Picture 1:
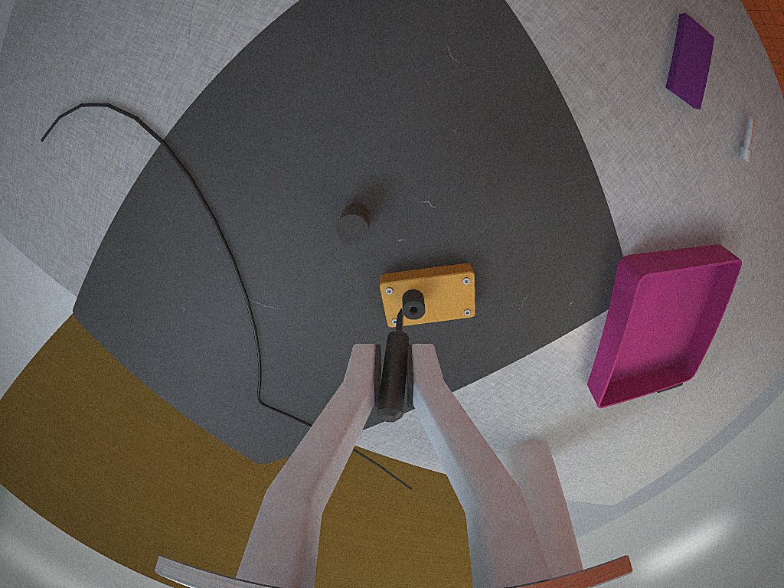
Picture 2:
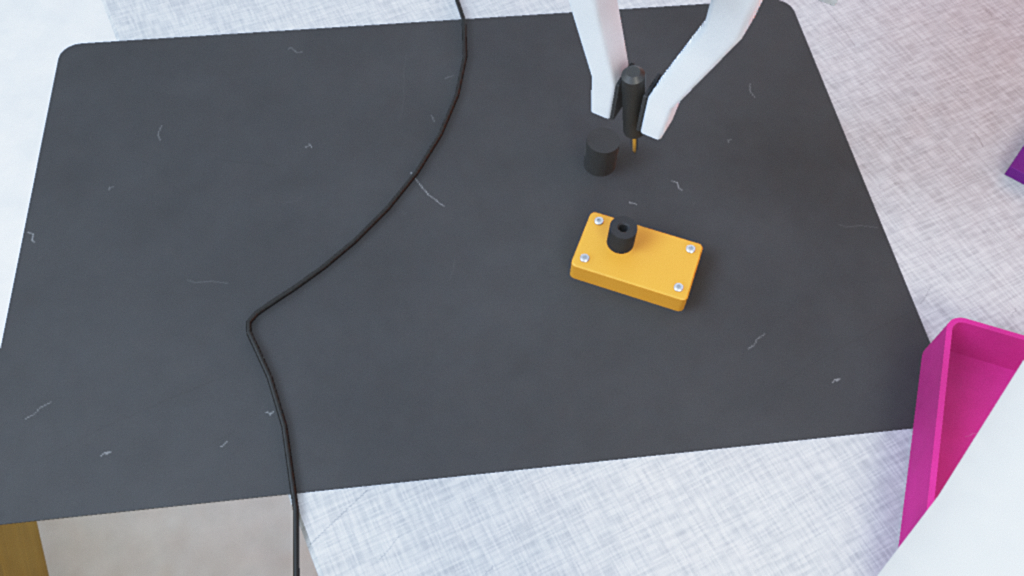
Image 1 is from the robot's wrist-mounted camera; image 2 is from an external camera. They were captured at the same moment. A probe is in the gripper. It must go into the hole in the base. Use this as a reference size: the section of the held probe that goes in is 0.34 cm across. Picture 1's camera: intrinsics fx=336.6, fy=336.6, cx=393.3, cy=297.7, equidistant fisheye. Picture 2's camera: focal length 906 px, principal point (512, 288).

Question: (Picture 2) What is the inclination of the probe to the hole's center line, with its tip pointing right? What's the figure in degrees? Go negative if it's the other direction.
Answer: 7
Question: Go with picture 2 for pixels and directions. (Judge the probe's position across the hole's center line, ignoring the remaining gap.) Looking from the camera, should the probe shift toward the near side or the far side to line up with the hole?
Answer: Near side
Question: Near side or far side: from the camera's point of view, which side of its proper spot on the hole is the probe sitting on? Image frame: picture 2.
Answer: Far side
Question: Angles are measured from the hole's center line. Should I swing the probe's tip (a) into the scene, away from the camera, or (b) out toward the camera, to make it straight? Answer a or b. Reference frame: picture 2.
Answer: b
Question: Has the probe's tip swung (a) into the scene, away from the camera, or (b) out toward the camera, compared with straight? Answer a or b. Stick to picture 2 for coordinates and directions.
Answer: a
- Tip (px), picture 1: (401, 308)
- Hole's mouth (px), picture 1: (414, 310)
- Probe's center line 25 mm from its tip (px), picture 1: (397, 349)
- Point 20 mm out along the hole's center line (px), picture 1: (415, 332)
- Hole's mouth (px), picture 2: (623, 227)
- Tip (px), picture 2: (634, 153)
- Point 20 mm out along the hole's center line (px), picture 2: (629, 201)
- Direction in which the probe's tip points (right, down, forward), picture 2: [0.13, 0.44, 0.89]
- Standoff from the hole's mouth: 27.4 mm
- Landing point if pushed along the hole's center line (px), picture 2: (626, 190)
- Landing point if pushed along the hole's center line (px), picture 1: (400, 279)
